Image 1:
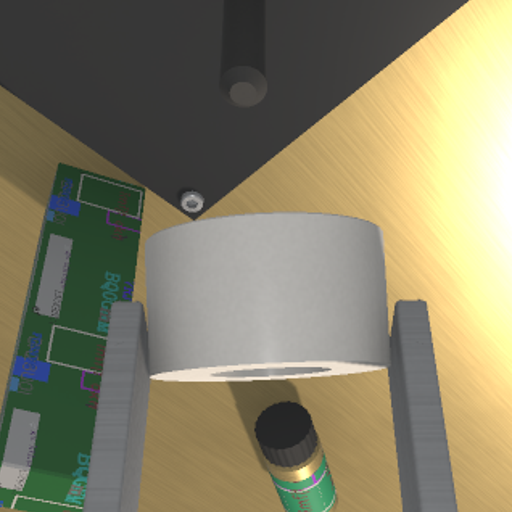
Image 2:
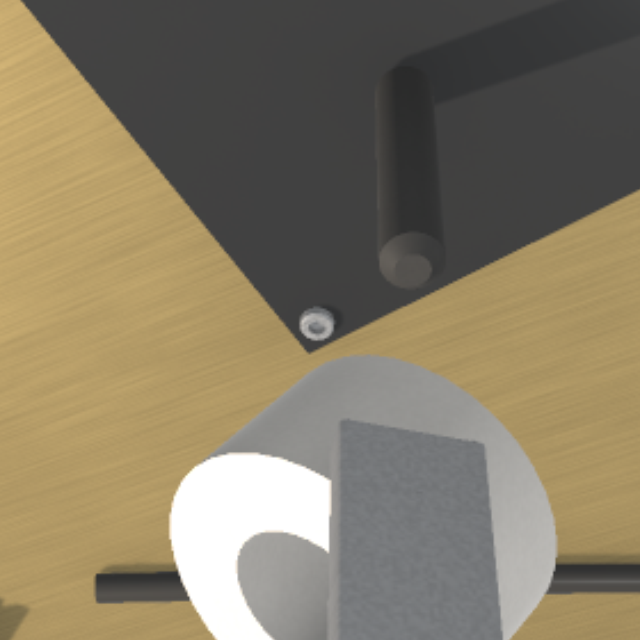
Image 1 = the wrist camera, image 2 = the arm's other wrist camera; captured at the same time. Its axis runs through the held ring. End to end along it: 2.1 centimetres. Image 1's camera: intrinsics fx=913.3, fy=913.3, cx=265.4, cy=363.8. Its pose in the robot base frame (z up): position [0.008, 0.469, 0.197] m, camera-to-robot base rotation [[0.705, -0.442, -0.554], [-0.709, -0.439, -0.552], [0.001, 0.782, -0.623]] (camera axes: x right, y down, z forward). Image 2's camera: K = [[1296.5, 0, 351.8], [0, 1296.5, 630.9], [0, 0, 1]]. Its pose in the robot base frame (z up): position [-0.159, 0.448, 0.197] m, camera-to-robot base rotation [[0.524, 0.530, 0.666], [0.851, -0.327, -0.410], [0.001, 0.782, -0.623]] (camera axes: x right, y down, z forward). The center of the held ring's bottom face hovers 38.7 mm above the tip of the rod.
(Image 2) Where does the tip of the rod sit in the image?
[413, 270]
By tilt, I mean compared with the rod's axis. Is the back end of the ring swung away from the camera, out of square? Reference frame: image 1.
Yes
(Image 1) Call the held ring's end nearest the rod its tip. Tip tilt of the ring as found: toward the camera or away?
As found, the tip is tilted 34° toward the camera.
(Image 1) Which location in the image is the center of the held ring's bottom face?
[264, 240]
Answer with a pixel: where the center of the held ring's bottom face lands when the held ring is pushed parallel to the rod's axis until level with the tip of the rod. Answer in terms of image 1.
[264, 94]
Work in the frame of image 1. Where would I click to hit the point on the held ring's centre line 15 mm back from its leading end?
[268, 334]
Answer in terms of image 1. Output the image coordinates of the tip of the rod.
[243, 93]
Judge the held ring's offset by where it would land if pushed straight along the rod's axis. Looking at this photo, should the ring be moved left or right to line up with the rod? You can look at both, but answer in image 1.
It should be moved left.
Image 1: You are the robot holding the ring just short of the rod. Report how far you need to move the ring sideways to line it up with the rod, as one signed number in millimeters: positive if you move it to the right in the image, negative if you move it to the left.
-3.9 mm
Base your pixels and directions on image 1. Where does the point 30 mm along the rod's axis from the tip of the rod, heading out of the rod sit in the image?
[240, 202]
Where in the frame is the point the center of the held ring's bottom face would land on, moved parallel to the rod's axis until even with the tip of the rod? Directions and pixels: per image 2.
[403, 293]
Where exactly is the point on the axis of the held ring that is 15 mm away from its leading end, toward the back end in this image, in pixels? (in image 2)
[339, 574]
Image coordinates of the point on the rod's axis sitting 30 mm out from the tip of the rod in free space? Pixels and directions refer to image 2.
[420, 425]
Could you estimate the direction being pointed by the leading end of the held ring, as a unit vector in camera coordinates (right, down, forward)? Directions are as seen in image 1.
[-0.05, -1.00, 0.08]
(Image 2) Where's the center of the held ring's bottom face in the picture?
[412, 500]
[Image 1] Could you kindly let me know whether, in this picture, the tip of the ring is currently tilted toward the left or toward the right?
The tip is tilted toward the left.
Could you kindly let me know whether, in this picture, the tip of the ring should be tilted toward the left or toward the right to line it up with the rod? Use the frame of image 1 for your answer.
The tip should be tilted toward the right.
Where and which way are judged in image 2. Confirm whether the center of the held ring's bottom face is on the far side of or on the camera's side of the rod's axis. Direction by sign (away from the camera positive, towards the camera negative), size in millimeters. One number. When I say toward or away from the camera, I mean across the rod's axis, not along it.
+3.6
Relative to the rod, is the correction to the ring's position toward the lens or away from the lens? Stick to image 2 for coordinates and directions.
Toward the lens
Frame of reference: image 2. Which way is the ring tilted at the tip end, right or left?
Right
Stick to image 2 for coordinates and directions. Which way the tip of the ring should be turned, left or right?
It should be turned to the left.
